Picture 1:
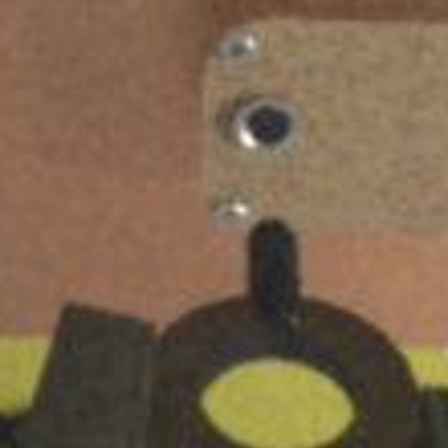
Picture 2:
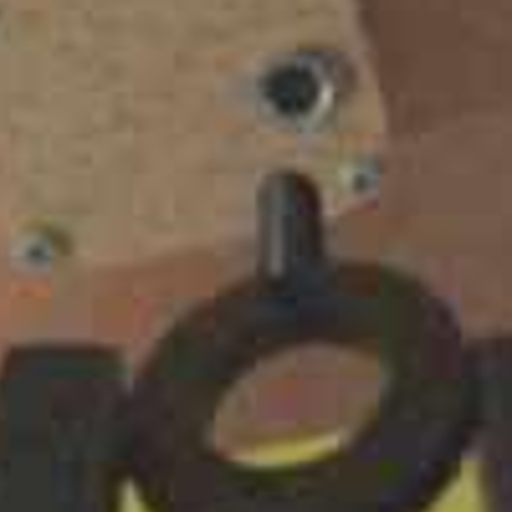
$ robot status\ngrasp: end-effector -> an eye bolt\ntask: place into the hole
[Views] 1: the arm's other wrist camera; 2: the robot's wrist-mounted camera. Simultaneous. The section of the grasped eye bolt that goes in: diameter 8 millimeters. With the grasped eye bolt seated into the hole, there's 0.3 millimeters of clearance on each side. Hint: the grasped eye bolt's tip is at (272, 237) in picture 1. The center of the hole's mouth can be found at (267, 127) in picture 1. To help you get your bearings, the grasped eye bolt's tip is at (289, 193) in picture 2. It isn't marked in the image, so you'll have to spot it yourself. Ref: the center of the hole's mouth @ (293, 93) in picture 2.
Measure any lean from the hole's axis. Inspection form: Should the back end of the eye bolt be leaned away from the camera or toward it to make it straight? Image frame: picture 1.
The back end should be leaned 7° away from the camera.
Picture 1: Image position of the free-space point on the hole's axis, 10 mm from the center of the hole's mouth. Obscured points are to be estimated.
(269, 165)
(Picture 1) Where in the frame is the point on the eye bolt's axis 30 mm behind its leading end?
(276, 383)
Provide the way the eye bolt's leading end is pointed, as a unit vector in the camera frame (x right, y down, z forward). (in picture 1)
[0.00, -0.38, 0.93]
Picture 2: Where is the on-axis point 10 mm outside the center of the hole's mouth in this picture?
(292, 126)
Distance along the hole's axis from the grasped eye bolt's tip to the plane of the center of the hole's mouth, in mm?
27 mm
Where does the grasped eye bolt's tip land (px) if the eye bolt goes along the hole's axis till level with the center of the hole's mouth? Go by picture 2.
(293, 94)
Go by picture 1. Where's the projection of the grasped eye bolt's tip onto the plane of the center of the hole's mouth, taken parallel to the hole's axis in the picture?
(268, 127)
